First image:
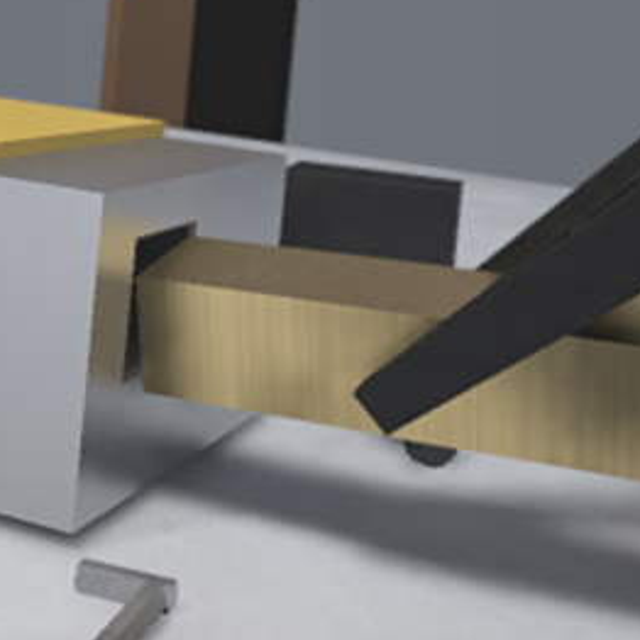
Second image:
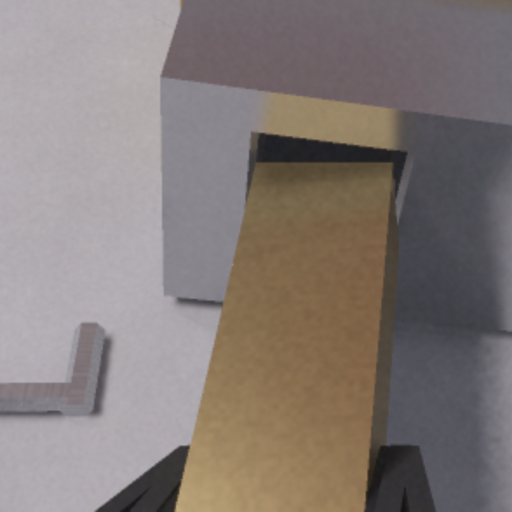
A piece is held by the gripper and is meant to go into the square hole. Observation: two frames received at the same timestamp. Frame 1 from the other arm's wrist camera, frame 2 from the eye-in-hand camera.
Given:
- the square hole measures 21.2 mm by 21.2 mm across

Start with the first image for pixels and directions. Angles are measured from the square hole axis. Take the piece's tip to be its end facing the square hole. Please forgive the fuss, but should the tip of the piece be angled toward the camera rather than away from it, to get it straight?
Yes

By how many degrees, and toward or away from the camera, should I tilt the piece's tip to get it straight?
2 degrees, toward the camera.

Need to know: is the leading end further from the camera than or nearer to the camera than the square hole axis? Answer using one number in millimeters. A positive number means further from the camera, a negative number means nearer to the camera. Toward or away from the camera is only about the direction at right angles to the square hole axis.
+2

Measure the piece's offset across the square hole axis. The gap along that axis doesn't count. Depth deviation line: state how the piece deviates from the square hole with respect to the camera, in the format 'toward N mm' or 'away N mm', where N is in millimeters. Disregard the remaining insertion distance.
away 2 mm

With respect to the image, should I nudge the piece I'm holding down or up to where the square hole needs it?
up

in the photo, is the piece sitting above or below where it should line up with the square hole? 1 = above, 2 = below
2

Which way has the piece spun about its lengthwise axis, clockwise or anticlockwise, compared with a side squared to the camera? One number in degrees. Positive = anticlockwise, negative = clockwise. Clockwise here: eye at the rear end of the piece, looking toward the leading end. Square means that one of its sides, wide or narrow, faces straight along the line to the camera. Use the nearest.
+25

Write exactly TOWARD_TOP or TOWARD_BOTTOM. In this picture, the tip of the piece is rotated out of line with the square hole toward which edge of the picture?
TOWARD_BOTTOM

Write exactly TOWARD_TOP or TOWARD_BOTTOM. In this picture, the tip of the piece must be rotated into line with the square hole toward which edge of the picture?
TOWARD_TOP

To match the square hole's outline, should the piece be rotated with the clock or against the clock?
with

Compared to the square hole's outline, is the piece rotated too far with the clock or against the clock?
against

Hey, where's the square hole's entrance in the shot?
[161, 298]

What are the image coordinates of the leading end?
[167, 311]

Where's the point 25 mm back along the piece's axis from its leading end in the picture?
[310, 333]

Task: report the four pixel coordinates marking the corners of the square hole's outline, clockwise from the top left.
[137, 243], [194, 226], [182, 349], [125, 376]

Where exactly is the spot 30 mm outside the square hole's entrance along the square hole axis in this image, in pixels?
[335, 333]

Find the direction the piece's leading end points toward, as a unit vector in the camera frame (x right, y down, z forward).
[-0.90, -0.05, 0.44]

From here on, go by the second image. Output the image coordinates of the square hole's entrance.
[325, 194]

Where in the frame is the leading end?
[330, 208]

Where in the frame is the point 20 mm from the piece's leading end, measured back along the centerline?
[314, 320]

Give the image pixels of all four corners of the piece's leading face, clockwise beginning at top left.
[255, 162], [392, 162], [399, 251], [273, 251]

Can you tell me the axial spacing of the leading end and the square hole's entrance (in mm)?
1

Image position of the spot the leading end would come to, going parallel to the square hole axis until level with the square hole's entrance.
[331, 204]

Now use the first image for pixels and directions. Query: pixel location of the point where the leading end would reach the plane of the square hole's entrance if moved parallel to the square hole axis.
[162, 310]
